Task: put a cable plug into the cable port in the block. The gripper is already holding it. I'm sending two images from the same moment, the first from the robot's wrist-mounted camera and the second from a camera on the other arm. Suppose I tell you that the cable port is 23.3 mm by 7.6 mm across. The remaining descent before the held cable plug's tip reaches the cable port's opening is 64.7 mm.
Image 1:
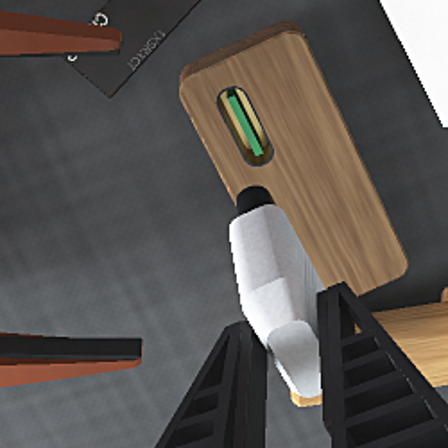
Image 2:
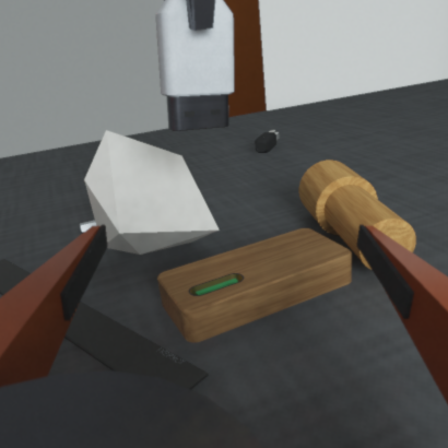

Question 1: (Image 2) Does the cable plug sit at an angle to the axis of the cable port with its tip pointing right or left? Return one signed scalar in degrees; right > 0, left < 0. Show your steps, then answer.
Tip at (199,127)
30 mm back along its center line: (195,38)
If it were straight, that would be at (187,39)
The difference has a component of 7.9 px right
At about 2.94 px/mm, that's 7.9 / 2.94 = 2.7 mm
Its rear end leans asin(2.7 / 30) = 5° that way, so its tip points left
Answer: -5

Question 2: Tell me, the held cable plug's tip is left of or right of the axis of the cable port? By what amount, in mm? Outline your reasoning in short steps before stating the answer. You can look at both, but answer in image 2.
Tip at (199,127), cable port at (216,284)
Gap along the axis ≈ 64.7 mm
Pushed straight in, it lands at (219,281)
Its miss has a component of 3.1 px right
Scale that way ≈ 2.39 px/mm
Offset = 3.1 / 2.39 = 1.3 mm
Answer: 1.3 mm right

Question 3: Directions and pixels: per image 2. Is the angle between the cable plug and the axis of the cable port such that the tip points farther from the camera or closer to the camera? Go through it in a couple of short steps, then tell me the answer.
If it were straight, the cable plug would be seen about 79° from end-on
It's seen about 82° from end-on
Its rear end leans 82 - 79 = 3° farther from the camera, so its tip points closer to the camera
Answer: closer

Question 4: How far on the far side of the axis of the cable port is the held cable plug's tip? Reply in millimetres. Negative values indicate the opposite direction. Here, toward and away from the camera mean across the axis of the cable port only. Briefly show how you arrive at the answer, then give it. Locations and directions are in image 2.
Image 2: tip at (199,127), cable port at (216,284)
Image 1: tip at (270,231), cable port at (245,127)
Let g be the gap along the axis, d the offset away from image 2's camera, and s the offset to the right in image 2
s ≈ 1.3 mm
In image 2 it looks 57.0 mm out along the axis: 0.86 g + 0.5 d = 57.0
In image 1 it looks 2.1 mm across the axis (right is positive): 1.0 d - 0.06 s = 2.1
Solving: g = 65.0 mm, d = 2.2 mm
Answer: 2.2

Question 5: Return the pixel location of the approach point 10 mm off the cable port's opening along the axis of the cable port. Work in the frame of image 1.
(247,139)

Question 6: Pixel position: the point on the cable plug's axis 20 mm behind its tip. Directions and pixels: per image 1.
(283,283)

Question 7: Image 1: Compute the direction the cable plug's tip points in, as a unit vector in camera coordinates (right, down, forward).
[-0.14, -0.30, 0.94]

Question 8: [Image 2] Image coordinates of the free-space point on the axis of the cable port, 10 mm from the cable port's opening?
(213,263)

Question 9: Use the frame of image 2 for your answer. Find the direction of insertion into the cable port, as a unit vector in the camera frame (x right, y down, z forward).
[0.10, 0.91, 0.40]

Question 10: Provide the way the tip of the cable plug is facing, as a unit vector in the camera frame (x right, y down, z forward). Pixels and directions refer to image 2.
[0.02, 0.94, 0.35]

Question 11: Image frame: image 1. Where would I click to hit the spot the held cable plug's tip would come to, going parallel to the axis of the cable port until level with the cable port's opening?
(253,131)
